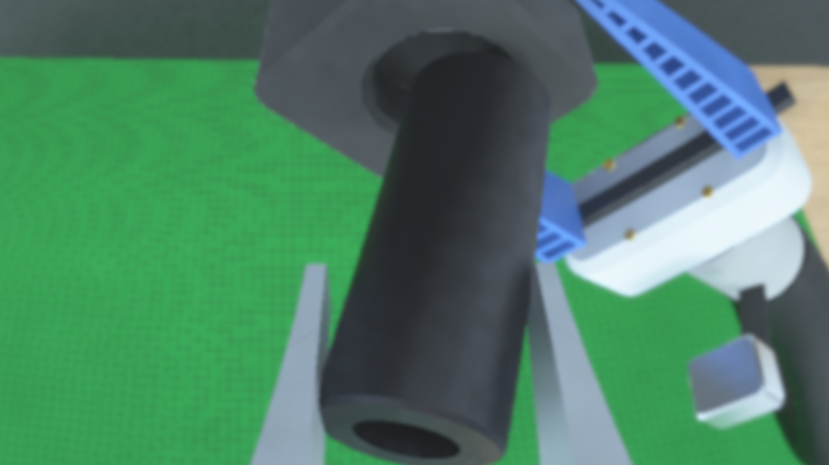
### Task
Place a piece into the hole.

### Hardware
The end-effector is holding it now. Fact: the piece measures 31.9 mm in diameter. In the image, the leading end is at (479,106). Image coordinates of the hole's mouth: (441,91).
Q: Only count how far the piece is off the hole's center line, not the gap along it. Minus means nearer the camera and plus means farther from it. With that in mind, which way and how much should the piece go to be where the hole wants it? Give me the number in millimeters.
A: -1.2 mm
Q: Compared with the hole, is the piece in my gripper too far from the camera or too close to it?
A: It's too far from the camera.
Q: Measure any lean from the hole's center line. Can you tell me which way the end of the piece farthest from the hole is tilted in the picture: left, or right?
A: Left
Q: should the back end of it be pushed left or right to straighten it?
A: right
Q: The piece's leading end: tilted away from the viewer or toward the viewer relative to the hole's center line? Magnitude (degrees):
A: 2° away
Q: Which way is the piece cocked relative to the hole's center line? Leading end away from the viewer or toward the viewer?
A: away
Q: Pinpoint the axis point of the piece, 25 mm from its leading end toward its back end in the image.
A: (461,194)
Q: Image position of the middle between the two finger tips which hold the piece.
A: (429,282)
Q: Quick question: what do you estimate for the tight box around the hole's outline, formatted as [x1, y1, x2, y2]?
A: [370, 36, 511, 138]
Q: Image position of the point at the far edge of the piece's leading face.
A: (482,154)
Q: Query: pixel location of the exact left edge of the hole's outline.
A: (370,97)
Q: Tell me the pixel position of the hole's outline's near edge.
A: (434,36)
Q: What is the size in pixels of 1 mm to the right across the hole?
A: 4.4
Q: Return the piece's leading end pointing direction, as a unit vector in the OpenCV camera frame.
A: [0.23, -0.65, 0.73]
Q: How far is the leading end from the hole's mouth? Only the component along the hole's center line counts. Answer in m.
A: 0.0048 m
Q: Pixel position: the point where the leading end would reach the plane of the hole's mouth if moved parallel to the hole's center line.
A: (478,91)
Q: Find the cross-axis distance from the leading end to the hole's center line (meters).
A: 0.0084
